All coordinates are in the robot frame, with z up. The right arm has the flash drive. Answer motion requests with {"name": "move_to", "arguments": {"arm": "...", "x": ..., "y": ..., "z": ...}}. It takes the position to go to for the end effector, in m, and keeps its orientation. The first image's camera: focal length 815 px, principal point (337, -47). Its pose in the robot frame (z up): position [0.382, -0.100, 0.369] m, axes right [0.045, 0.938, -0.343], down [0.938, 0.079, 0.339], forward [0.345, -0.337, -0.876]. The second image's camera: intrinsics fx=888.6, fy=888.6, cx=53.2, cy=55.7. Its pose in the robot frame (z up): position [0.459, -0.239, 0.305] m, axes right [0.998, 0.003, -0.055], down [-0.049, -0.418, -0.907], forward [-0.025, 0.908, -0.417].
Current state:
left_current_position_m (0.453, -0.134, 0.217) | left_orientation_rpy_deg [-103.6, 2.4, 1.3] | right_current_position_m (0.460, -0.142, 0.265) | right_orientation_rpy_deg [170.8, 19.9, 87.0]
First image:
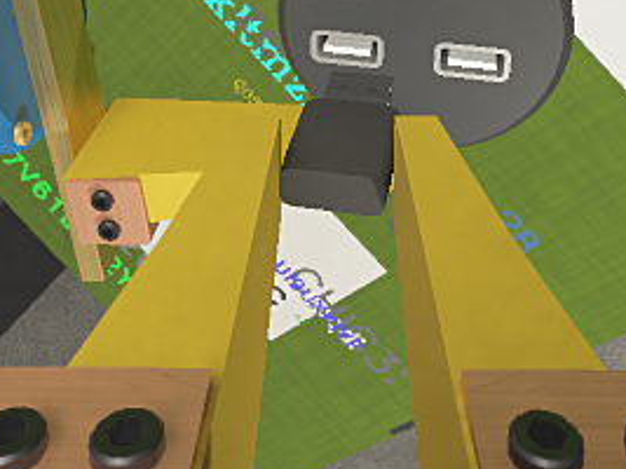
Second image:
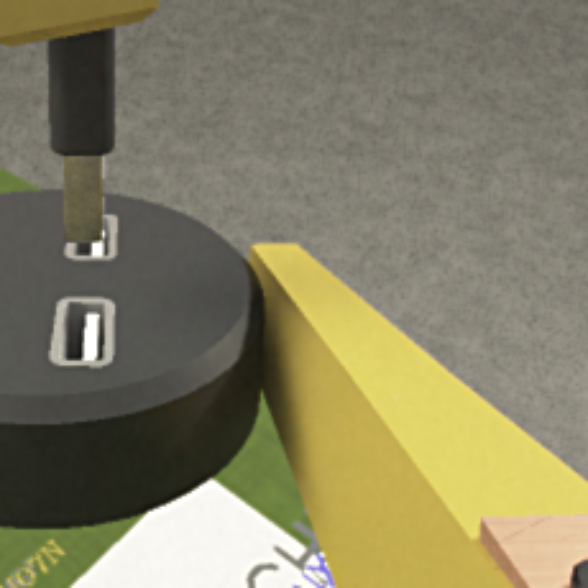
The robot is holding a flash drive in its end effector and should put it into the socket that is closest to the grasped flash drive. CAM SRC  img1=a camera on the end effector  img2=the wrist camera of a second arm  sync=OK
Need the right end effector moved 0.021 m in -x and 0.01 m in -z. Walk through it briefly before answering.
Now at (0.460, -0.142, 0.265)
Move by (-0.021, 0.000, -0.010)
x: 0.460 - 0.021 = 0.439
y: -0.142 + 0.000 = -0.142
z: 0.265 - 0.010 = 0.255
=> {"name": "move_to", "arguments": {"arm": "right", "x": 0.439, "y": -0.142, "z": 0.255}}

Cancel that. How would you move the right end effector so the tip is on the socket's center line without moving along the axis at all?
{"name": "move_to", "arguments": {"arm": "right", "x": 0.460, "y": -0.147, "z": 0.266}}
